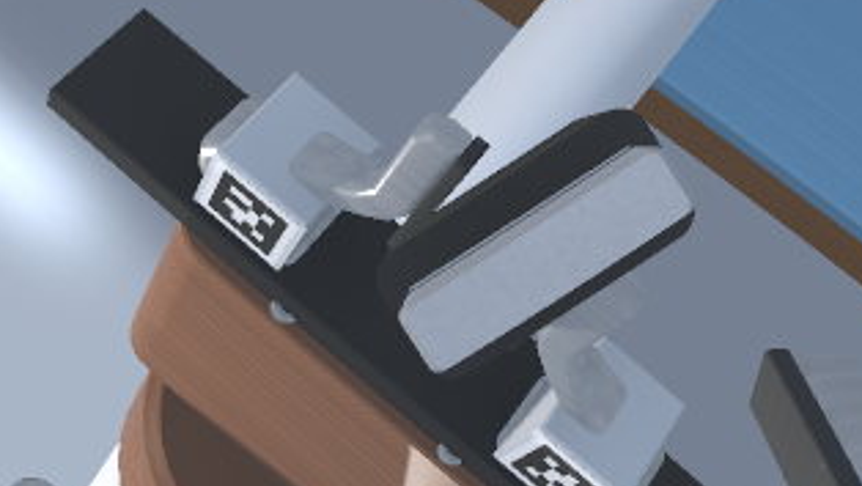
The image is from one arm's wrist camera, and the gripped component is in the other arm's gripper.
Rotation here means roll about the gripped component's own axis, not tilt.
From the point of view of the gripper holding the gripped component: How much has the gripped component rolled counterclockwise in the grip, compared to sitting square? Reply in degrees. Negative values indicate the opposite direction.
+17
